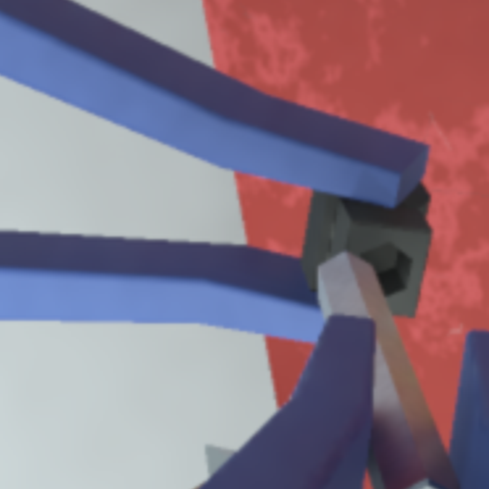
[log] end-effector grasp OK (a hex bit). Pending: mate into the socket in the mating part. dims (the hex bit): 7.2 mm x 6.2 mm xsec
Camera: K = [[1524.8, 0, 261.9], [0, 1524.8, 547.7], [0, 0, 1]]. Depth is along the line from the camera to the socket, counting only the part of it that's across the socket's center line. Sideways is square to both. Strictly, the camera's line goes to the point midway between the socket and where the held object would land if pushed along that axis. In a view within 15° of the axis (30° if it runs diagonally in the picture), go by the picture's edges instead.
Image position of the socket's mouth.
[384, 271]

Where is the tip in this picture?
[344, 279]

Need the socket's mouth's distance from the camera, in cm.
19.3 cm

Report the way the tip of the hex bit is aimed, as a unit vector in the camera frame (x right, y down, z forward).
[-0.06, -0.46, 0.88]

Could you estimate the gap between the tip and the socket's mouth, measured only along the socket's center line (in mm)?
10.7 mm

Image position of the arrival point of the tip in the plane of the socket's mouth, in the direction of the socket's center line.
[331, 250]

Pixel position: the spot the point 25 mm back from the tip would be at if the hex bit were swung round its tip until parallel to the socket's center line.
[378, 360]

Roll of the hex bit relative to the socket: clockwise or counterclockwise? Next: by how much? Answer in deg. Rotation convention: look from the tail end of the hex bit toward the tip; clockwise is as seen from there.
Counterclockwise, 8°

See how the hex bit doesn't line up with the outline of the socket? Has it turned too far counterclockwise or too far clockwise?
counterclockwise

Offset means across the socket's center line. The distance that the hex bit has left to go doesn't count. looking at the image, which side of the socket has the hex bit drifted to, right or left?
left

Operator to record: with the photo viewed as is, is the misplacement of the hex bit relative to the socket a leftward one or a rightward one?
Leftward

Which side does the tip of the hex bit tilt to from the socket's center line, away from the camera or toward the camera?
Away

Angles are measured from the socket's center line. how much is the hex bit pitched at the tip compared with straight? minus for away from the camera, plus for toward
-2°

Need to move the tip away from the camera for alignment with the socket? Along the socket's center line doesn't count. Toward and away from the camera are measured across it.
Yes

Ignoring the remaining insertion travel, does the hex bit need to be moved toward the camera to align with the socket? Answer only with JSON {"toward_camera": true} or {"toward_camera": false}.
{"toward_camera": false}

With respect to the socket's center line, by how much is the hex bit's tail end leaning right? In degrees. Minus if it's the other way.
-1
